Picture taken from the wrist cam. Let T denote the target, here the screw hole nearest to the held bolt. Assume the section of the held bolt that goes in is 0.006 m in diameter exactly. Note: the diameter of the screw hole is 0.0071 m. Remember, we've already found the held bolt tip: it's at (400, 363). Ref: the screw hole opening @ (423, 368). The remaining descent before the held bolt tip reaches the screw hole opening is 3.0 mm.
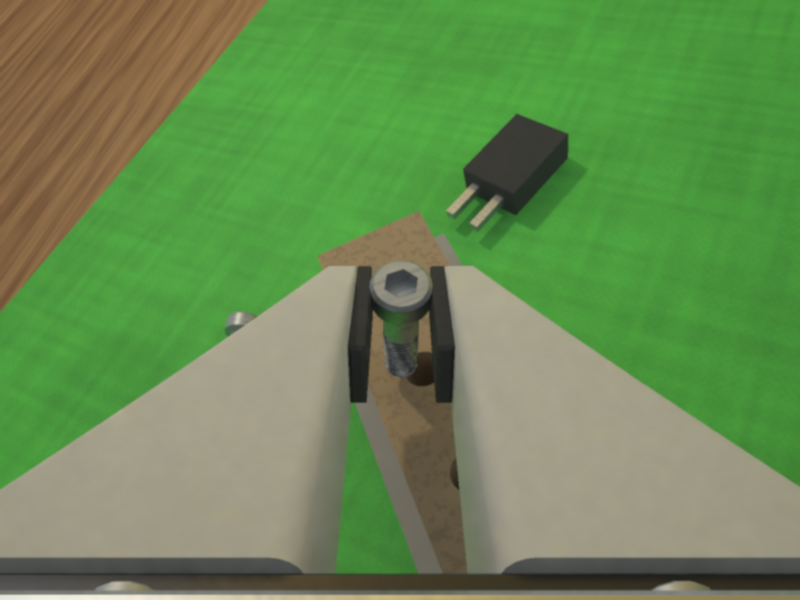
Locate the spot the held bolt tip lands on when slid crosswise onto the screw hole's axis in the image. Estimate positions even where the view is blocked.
(420, 361)

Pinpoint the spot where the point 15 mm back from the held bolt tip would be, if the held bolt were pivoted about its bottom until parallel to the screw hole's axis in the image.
(381, 320)

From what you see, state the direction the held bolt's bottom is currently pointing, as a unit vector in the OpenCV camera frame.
[0.00, 0.56, 0.83]

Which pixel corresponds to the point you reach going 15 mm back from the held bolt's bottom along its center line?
(401, 318)

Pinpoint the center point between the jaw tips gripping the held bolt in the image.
(401, 290)

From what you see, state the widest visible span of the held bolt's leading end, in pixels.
32

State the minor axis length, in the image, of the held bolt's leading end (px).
29

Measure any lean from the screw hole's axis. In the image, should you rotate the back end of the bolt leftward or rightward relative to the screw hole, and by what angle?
Leftward, 11°

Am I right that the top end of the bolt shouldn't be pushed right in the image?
Yes

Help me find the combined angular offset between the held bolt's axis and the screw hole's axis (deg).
12
